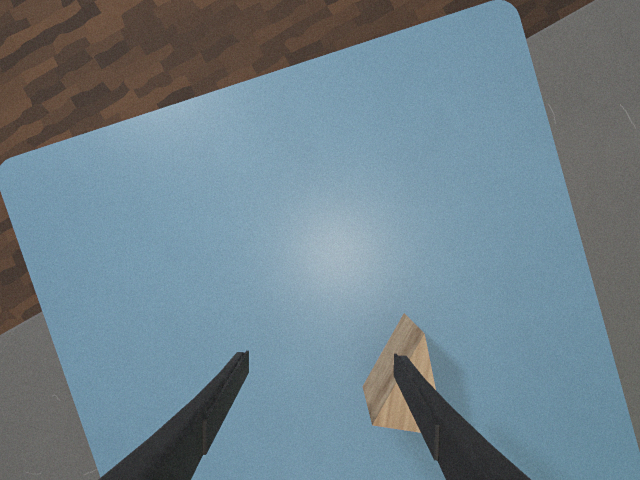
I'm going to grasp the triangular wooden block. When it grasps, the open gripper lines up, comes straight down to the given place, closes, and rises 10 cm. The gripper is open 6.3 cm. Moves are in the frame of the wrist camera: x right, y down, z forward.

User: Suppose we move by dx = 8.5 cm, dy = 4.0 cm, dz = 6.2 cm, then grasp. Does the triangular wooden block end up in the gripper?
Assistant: No
